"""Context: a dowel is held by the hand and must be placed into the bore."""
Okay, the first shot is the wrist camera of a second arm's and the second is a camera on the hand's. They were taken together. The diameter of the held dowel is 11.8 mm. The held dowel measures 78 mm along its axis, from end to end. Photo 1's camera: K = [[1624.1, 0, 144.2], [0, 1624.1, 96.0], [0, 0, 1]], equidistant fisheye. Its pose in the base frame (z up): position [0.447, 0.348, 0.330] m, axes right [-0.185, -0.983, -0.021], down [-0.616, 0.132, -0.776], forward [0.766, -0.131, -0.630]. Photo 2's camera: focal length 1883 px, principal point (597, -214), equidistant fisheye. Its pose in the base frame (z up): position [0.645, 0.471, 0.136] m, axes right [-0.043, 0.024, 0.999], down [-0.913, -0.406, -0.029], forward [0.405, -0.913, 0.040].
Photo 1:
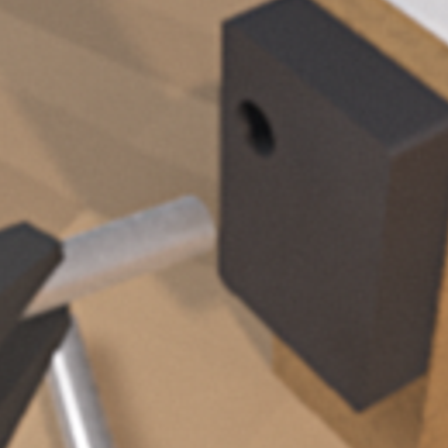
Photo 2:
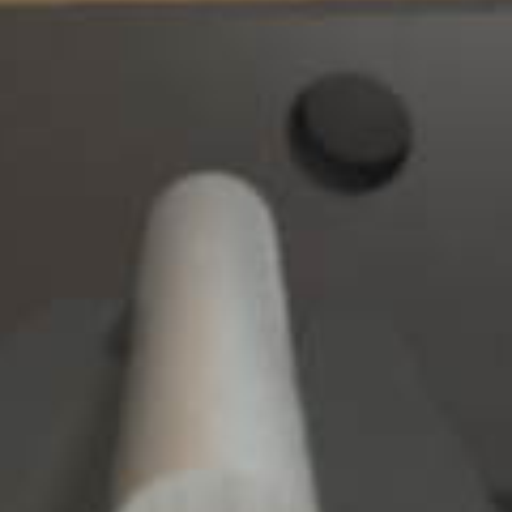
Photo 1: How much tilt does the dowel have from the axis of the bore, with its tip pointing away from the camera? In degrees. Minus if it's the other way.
+7
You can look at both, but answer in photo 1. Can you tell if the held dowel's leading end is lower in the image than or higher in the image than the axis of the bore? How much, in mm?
12 mm lower
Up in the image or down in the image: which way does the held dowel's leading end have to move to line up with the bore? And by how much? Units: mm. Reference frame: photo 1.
12 mm up
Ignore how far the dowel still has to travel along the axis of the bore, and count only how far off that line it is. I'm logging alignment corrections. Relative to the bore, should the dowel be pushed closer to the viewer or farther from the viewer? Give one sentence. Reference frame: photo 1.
It should be pushed closer to the viewer.
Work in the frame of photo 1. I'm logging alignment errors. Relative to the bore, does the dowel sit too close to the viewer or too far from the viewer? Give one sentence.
It sits too far from the viewer.
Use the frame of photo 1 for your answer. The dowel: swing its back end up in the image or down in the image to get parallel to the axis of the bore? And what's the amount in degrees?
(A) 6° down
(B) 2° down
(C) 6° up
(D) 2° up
A
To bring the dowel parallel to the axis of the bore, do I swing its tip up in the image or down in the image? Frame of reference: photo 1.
up
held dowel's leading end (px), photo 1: (196, 224)
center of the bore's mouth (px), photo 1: (255, 128)
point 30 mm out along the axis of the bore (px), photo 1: (133, 187)
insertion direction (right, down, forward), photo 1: [0.82, -0.37, 0.43]
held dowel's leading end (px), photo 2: (210, 235)
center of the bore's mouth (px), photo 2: (349, 134)
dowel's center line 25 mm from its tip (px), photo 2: (210, 306)
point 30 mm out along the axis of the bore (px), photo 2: (317, 197)
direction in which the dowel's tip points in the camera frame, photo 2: [-0.20, 0.00, 0.98]
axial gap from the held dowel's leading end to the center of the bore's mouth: 19 mm
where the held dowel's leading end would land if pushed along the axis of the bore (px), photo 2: (240, 191)
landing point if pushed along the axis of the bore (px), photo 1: (271, 186)
